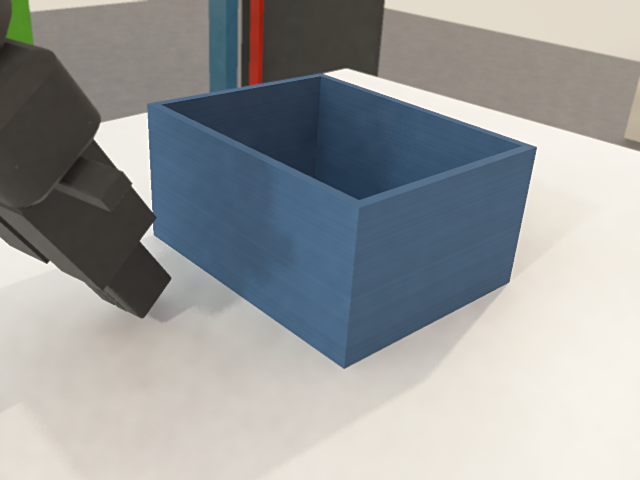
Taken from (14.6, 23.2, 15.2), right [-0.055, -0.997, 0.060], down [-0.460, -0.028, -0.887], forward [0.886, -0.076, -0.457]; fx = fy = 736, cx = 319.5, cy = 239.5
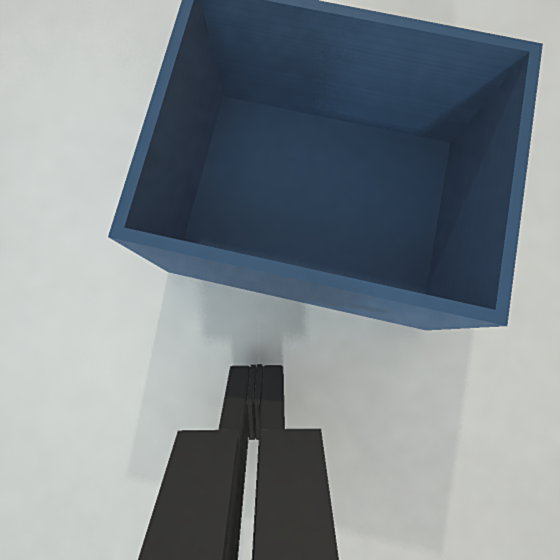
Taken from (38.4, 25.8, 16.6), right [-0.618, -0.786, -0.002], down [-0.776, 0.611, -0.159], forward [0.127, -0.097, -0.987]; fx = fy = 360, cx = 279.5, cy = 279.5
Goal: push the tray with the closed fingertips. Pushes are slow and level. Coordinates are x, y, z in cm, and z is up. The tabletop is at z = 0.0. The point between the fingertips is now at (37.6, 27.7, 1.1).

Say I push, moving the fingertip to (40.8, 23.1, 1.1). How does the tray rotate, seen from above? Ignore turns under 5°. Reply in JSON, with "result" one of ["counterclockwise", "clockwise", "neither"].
{"result": "neither"}

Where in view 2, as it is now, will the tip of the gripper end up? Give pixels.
(294, 255)
